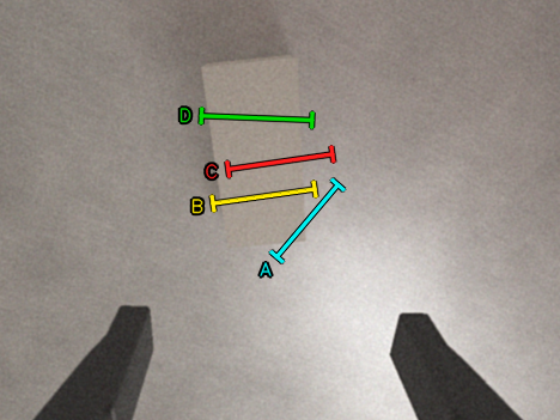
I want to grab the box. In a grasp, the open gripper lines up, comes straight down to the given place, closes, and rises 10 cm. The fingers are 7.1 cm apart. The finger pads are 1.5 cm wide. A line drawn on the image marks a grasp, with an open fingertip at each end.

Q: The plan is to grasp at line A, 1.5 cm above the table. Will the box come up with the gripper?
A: No.
